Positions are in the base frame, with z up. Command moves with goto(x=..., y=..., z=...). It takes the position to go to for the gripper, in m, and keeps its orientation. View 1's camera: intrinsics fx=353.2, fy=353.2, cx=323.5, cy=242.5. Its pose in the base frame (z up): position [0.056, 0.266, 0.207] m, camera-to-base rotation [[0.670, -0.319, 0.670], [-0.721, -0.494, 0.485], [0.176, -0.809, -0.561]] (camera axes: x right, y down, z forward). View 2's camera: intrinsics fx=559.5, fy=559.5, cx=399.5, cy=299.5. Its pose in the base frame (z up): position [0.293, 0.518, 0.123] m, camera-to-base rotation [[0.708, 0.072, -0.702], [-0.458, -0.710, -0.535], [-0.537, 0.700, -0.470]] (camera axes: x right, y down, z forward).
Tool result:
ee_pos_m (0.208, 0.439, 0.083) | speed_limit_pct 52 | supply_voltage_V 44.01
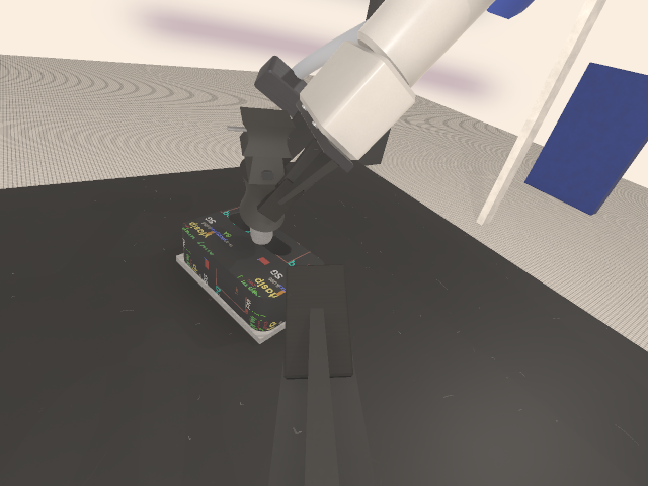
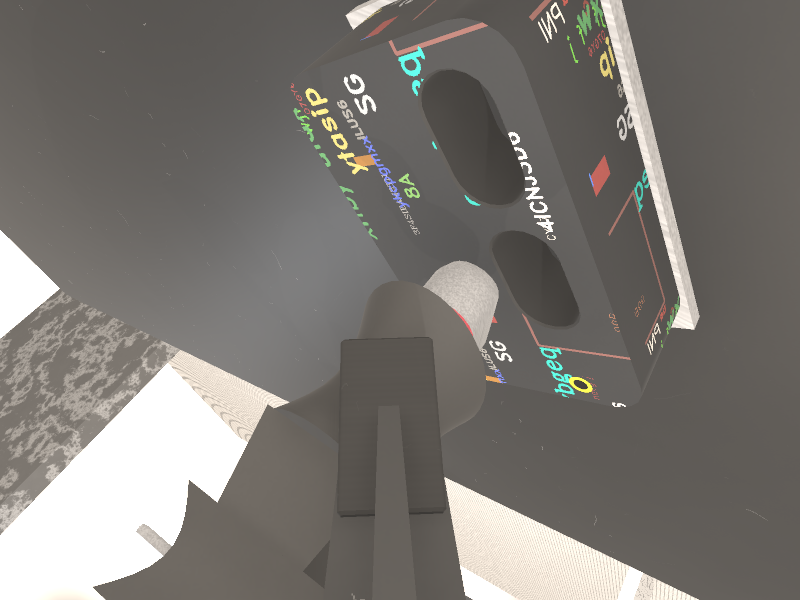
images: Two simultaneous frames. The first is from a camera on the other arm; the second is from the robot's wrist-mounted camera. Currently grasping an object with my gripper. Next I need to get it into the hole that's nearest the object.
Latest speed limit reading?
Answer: 52%

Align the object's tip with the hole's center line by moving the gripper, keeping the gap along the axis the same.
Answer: goto(x=0.219, y=0.435, z=0.083)
